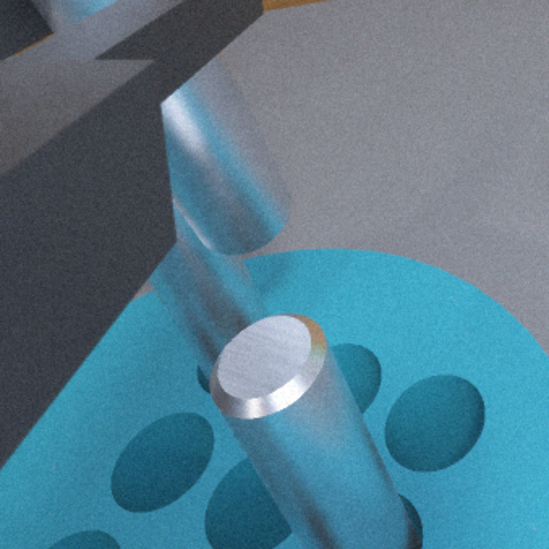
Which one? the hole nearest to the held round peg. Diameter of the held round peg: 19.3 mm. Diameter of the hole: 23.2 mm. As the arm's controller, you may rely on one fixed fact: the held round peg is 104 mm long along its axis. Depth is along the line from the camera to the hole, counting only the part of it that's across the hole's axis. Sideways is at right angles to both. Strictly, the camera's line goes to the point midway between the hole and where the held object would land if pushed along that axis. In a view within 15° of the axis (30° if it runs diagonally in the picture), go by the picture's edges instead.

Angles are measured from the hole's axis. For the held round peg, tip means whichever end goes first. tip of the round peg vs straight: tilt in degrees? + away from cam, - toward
+19°
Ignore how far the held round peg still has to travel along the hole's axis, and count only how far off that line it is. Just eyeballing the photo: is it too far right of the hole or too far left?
It's too far left.
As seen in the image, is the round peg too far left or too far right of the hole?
Too far left
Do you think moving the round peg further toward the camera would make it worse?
No
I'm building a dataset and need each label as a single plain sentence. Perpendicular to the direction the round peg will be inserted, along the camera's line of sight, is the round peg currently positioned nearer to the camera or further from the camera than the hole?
It is positioned further from the camera.
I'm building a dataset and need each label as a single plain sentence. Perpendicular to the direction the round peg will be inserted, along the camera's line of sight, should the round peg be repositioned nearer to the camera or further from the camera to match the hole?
It should be repositioned nearer to the camera.
